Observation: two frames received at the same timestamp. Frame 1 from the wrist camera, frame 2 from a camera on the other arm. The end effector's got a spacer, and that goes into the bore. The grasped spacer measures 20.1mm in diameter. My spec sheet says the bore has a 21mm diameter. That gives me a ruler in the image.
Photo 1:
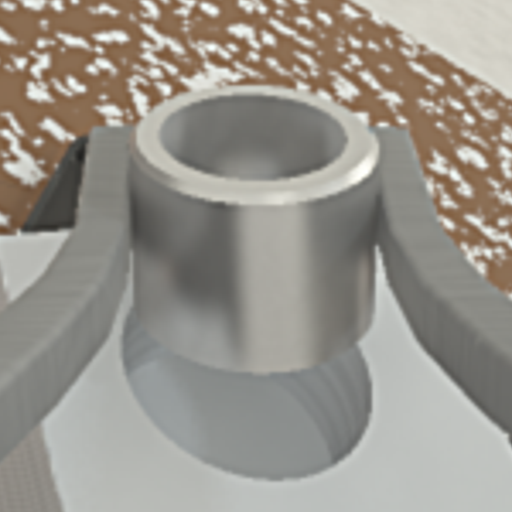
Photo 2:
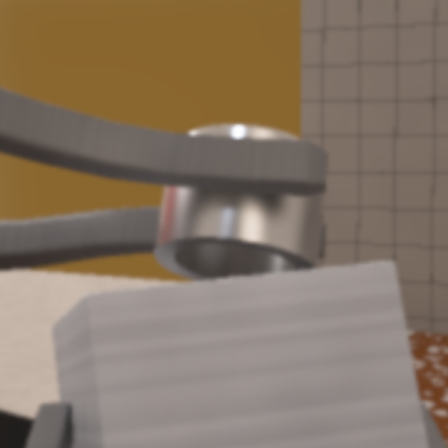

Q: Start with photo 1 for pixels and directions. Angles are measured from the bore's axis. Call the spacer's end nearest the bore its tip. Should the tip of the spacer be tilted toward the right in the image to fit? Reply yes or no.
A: no
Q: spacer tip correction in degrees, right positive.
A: -15.6
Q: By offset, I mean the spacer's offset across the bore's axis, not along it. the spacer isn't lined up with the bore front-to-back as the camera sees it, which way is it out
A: back, away from the camera
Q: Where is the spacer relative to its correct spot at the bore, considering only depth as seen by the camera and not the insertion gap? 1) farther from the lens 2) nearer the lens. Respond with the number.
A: 1
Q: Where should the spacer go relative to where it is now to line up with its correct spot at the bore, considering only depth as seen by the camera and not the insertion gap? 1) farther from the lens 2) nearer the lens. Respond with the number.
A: 2
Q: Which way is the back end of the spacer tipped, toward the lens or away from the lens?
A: Away from the lens
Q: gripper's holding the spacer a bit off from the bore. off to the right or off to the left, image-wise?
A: to the left
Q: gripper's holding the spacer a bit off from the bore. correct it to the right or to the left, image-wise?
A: to the right
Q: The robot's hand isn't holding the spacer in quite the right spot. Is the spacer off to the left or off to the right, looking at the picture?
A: It's off to the left.
